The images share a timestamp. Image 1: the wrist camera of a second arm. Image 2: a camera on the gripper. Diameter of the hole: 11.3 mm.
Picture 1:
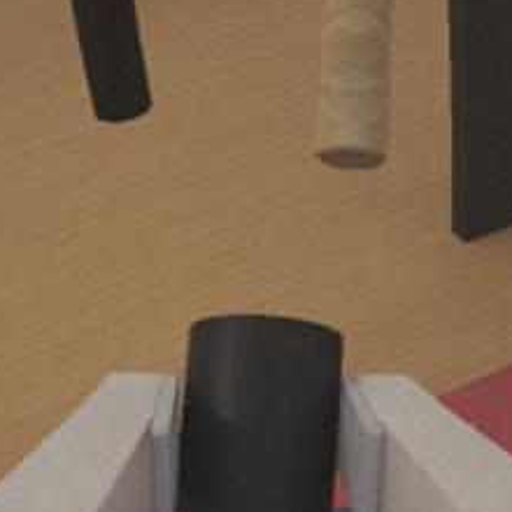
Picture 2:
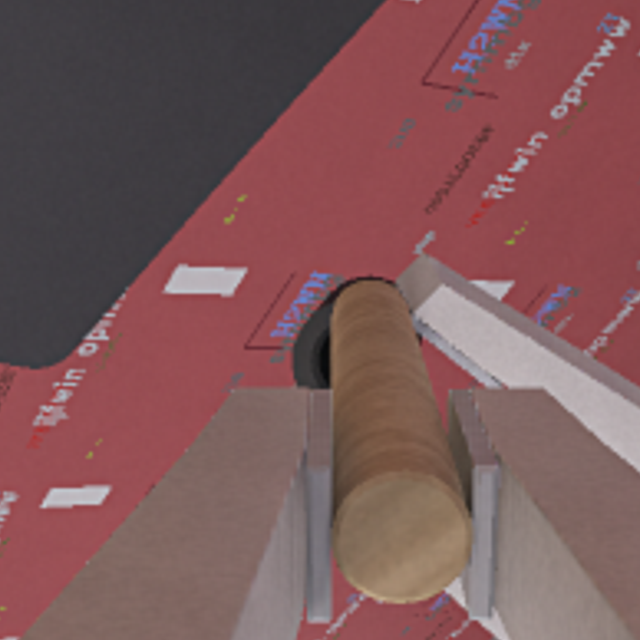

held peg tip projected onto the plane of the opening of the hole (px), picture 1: (343, 348)
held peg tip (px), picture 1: (351, 160)
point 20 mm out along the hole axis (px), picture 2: (344, 385)
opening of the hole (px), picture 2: (354, 362)
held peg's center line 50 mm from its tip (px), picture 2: (386, 422)

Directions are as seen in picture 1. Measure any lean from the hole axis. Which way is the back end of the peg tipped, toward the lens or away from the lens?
Toward the lens

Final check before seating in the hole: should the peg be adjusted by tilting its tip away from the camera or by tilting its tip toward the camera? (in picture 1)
It should be adjusted by tilting its tip 6° toward the camera.

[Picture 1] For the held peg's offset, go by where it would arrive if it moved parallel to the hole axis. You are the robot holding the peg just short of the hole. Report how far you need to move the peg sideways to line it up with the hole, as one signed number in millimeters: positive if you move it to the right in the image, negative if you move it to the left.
-10 mm

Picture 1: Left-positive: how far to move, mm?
10 mm
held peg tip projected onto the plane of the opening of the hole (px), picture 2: (381, 295)

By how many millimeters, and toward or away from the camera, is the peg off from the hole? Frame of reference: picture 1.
5 mm away from the camera.

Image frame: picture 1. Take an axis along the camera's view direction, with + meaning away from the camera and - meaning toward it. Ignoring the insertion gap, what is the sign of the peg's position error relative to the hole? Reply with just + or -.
+
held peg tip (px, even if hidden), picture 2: (370, 317)
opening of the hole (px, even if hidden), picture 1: (266, 335)
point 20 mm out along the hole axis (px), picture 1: (276, 186)
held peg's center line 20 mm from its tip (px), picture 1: (357, 31)
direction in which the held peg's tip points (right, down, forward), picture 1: [-0.09, 0.99, -0.11]
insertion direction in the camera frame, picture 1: [-0.08, 0.97, -0.22]
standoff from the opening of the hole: 27 mm
